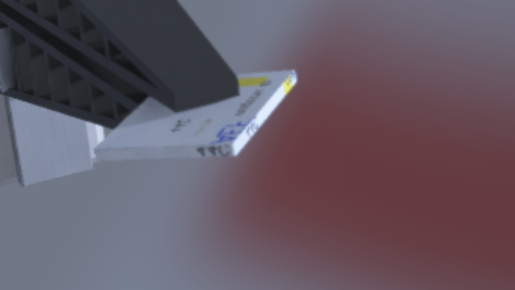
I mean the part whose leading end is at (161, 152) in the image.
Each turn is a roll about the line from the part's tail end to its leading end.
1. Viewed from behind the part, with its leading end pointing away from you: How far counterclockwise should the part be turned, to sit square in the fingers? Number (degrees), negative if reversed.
6
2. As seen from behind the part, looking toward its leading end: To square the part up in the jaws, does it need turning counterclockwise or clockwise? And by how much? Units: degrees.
Counterclockwise, 6°
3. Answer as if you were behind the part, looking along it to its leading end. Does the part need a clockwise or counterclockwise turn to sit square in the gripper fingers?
Counterclockwise
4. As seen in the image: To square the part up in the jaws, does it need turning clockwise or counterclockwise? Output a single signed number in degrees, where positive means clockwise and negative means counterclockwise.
6
